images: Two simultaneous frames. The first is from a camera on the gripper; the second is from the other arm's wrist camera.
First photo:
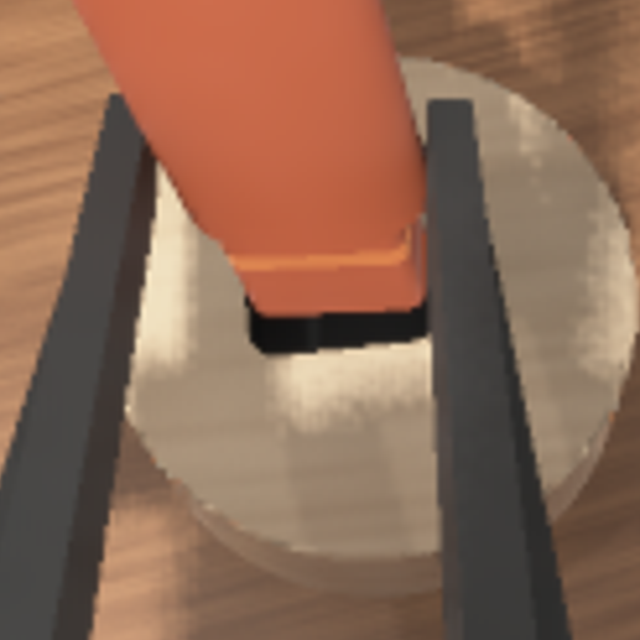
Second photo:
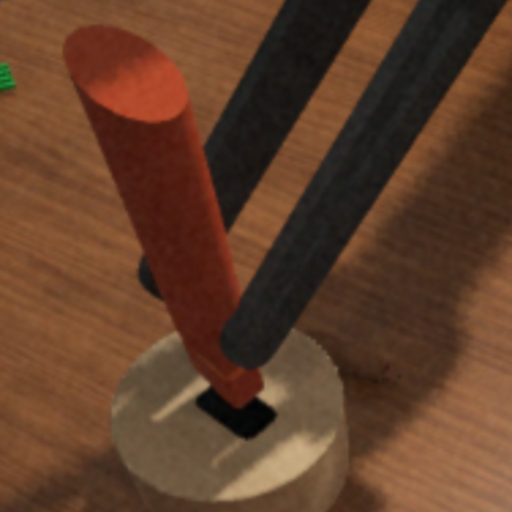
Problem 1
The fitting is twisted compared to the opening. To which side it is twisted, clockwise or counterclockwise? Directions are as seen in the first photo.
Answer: Clockwise

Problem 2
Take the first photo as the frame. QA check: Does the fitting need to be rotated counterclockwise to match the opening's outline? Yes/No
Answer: Yes

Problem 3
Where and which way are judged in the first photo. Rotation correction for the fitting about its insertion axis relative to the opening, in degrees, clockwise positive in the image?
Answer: -7

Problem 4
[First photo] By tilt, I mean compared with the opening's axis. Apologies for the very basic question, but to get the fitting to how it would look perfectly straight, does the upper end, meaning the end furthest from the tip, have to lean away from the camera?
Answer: No

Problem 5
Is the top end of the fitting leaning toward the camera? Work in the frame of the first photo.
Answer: No

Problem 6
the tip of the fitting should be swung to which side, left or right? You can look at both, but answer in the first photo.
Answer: left

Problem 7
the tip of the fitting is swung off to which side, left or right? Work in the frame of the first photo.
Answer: right

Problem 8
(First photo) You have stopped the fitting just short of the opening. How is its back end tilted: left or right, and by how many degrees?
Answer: Left, 5°
